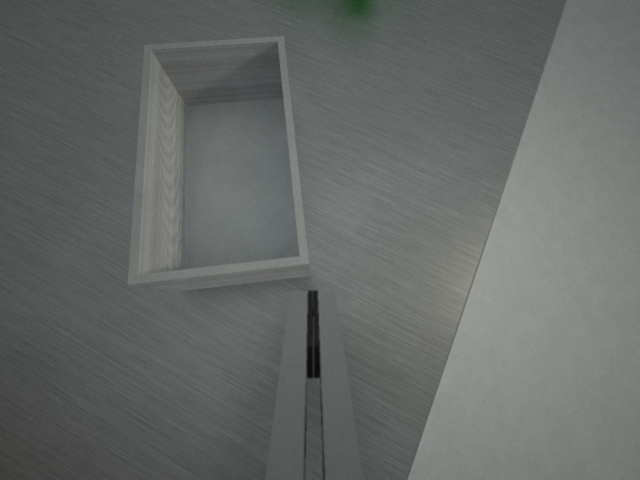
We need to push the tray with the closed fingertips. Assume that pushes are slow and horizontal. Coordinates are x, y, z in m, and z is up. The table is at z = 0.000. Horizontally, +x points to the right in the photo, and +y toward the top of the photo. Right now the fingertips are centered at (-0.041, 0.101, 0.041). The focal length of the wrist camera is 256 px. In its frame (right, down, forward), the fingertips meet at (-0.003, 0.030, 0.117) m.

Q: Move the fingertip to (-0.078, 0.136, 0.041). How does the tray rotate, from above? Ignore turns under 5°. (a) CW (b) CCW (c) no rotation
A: a

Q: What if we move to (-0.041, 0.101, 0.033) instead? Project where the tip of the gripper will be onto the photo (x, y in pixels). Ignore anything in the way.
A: (312, 305)

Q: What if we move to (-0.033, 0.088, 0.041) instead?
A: (331, 336)

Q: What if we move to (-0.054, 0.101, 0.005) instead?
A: (290, 305)

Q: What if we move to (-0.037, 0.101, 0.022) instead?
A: (319, 304)

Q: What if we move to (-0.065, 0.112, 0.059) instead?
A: (251, 276)

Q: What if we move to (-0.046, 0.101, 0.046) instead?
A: (302, 304)

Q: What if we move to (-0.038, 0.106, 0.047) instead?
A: (319, 292)
